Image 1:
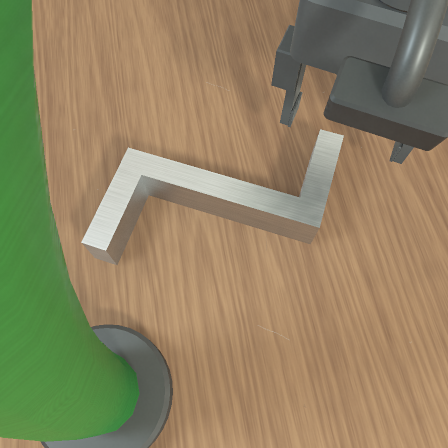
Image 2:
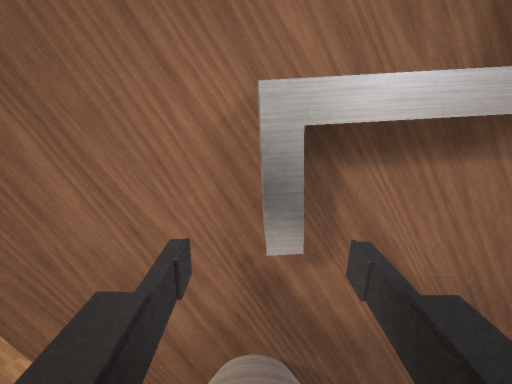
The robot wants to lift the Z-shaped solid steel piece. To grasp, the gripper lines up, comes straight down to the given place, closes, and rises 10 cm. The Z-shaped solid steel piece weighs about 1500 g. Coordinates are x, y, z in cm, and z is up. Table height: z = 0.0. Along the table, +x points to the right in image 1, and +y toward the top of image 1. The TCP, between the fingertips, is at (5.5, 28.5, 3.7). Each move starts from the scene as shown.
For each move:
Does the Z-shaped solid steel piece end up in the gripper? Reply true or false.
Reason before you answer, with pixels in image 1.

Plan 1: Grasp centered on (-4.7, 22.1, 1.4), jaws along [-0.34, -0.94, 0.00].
Open fingertips: (194, 266) and (230, 178)
Their height above the table: 1.4 cm
Way in: clear.
The fingers overlap it by 2.0 cm from their tips.
Width at the pads: 1.8 cm
Once gripped, the pads press on it head-on.
Weight: about 1500 g
Center of mass: (220, 196), 0.2 cm horizontally from the middle of where it's gripped
The pads can hold that.
Answer: true

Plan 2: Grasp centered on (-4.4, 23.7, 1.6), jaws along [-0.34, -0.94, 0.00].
Open fingertips: (199, 244) and (234, 158)
Their height above the table: 1.6 cm
Way in: clear.
The fingers overlap it by 1.8 cm from their tips.
Width at the pads: 1.9 cm
Once gripped, the pads press on it head-on.
Weight: about 1500 g
Center of mass: (220, 196), 0.1 cm horizontally from the middle of where it's gripped
The pads can hold that.
Answer: true
